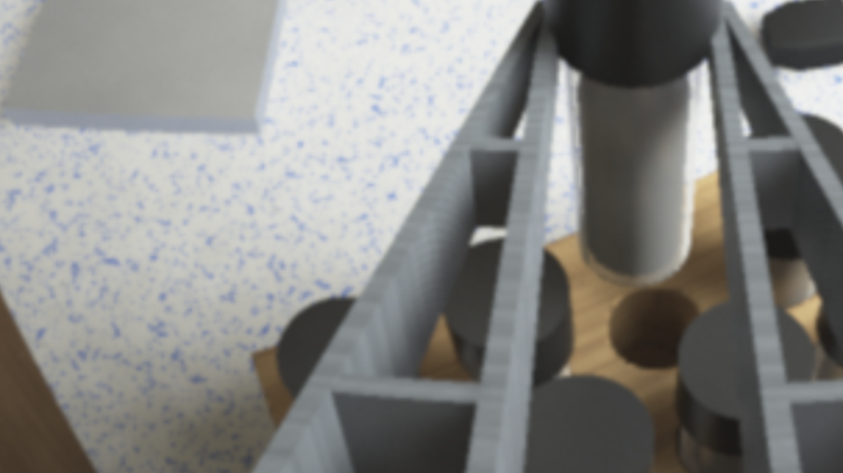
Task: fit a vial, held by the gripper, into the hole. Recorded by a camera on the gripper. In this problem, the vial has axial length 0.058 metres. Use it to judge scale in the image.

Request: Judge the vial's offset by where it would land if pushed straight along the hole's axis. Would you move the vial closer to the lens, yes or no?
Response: No
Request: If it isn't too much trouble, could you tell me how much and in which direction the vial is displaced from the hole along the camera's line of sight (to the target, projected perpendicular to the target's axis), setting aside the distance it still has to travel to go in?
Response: 5.4 mm toward the camera
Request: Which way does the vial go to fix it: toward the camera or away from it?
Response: Away from the camera, 5.4 mm.
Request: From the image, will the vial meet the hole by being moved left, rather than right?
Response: No
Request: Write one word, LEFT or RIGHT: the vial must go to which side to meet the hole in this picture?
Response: RIGHT
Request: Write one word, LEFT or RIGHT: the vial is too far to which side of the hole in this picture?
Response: LEFT
